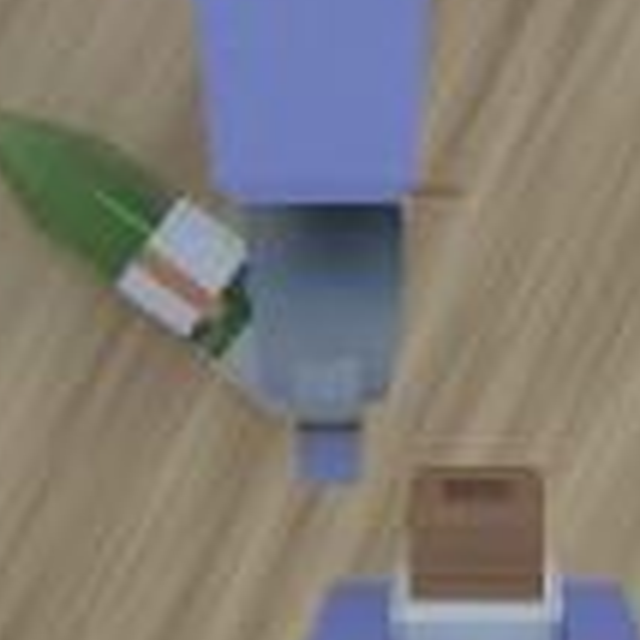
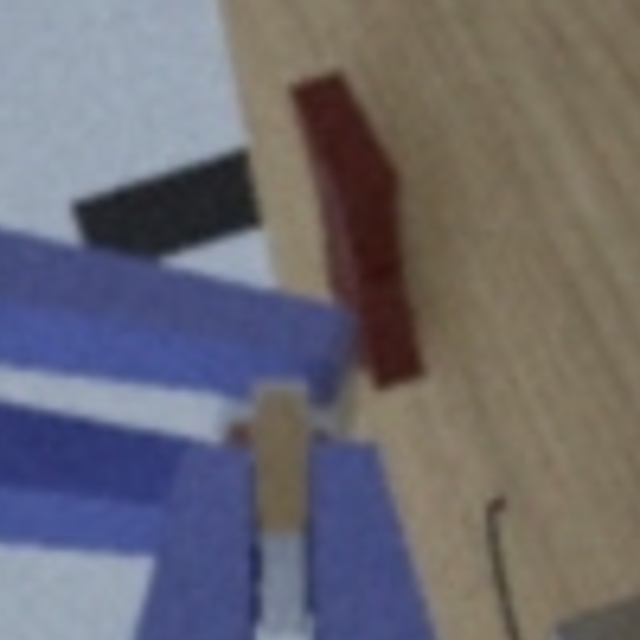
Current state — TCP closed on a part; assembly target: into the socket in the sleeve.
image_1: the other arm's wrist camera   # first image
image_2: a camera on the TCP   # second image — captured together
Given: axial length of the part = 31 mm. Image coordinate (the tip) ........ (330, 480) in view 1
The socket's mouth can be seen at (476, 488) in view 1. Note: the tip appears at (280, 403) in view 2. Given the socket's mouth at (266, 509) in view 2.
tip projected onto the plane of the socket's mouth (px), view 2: (281, 401)
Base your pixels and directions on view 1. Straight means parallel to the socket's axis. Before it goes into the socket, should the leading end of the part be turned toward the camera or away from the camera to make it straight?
away
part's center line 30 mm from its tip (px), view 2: (283, 579)
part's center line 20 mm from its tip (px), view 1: (324, 218)
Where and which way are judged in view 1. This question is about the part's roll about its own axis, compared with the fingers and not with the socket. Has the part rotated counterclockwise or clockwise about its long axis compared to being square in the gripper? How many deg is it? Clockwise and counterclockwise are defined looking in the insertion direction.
Hard to tell from this view: probably between 4.0° clockwise and 26.0° counterclockwise. I'd look again from closer, or from another side.
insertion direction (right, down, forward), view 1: [0.00, 0.95, 0.31]
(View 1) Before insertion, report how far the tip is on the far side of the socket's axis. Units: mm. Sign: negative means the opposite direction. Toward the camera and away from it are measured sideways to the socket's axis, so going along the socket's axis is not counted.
1
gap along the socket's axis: 0 mm
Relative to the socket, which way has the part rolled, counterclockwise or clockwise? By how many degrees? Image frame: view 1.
Can't tell exactly from this view: somewhere between 11.0° clockwise and 19.0° counterclockwise. I'd look again from closer, or from another side.
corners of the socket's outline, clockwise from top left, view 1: (442, 477), (511, 477), (512, 499), (440, 499)
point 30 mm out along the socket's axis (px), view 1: (476, 88)
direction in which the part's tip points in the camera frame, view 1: [0.00, 0.98, 0.18]
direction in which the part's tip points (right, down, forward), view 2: [0.01, -0.42, 0.91]
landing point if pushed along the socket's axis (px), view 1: (330, 485)
